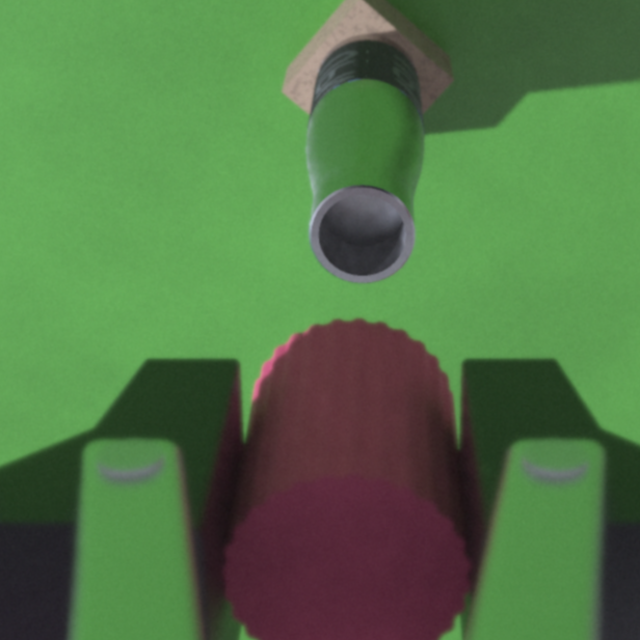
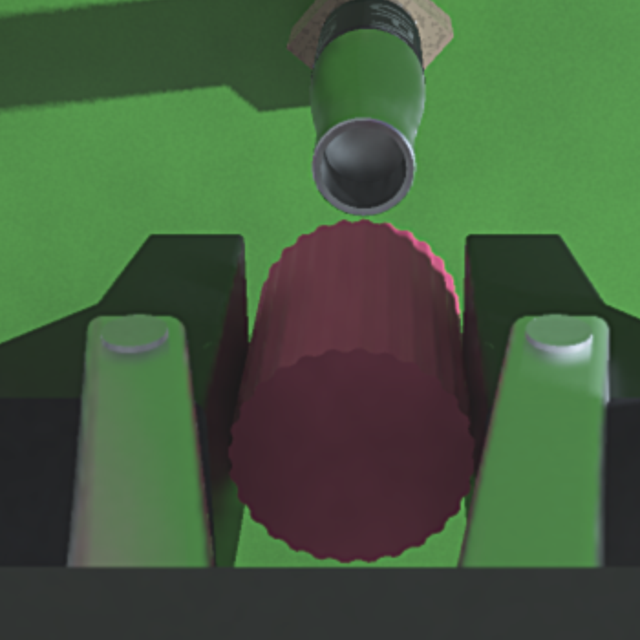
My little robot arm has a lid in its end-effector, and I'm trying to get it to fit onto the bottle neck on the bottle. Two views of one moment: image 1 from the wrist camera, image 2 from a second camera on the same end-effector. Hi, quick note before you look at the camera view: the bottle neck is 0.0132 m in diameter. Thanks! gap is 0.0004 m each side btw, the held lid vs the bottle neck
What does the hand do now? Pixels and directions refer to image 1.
It's lined up and straight, so slide it straight on.
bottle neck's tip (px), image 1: x=362, y=235
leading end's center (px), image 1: x=353, y=408
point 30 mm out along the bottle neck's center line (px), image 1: x=358, y=343
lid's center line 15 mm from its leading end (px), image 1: x=349, y=495
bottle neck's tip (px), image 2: x=363, y=168
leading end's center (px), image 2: x=358, y=311
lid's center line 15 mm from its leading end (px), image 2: x=355, y=386
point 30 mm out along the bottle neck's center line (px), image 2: x=359, y=260
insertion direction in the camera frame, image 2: [0.00, -0.37, 0.93]
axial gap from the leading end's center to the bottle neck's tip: 43.4 mm
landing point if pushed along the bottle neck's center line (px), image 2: x=365, y=166
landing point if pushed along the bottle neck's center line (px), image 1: x=360, y=237
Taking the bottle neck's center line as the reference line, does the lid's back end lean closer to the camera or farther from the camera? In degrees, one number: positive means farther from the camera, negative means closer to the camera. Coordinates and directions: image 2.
0
